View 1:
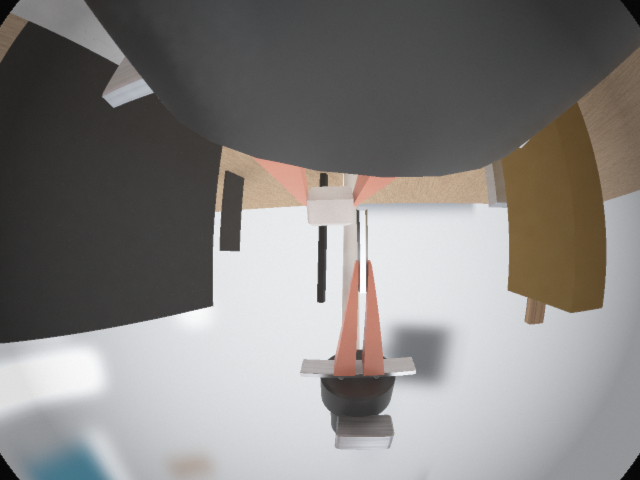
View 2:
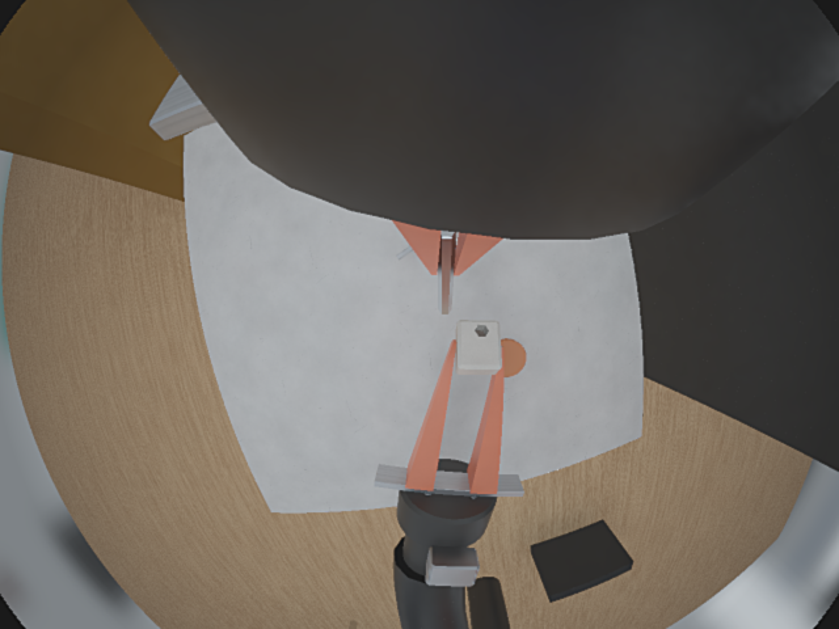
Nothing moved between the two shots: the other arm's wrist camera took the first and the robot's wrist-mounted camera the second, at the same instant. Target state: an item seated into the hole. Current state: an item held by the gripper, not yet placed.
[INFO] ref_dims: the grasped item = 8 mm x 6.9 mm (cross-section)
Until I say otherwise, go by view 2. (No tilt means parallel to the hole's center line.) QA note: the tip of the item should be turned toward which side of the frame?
Left
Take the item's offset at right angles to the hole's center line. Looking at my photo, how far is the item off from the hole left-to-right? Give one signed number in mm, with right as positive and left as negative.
-24 mm
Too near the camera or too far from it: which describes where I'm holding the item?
Too far from it.
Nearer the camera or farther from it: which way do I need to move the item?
Nearer the camera.
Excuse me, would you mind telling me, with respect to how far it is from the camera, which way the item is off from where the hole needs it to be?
Too far from the camera
